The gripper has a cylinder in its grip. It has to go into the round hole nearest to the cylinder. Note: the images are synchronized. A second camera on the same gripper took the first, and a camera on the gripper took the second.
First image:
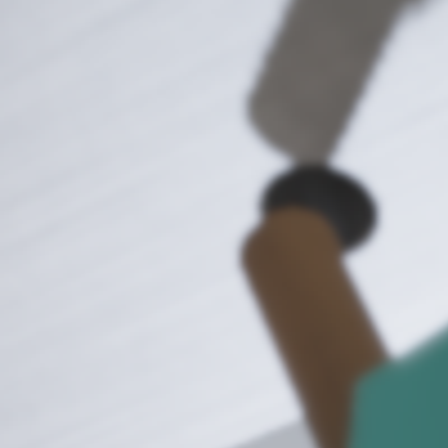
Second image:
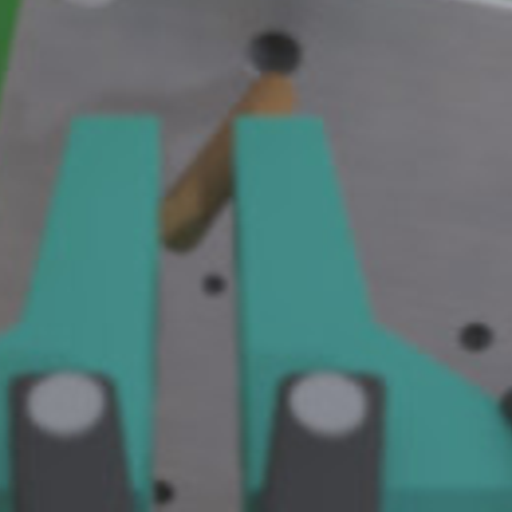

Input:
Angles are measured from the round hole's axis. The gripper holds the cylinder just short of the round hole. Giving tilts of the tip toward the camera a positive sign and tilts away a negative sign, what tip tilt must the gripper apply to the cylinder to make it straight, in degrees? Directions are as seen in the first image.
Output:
+8°
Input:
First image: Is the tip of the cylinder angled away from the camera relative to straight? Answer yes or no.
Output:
yes
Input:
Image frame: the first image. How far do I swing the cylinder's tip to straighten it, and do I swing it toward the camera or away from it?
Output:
8°, toward the camera
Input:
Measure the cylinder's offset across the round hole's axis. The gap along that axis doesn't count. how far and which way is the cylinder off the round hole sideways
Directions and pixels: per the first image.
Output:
1.1 mm left
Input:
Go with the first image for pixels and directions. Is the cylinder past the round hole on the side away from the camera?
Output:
No
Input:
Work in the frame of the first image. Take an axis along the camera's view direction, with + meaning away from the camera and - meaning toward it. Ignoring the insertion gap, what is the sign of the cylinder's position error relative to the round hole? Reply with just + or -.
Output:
-
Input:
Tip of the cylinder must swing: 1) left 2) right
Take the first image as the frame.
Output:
2
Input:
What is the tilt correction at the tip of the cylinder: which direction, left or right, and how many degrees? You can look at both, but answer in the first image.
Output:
Right, 20°
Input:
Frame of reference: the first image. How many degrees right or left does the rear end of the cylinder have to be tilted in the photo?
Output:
20° left.
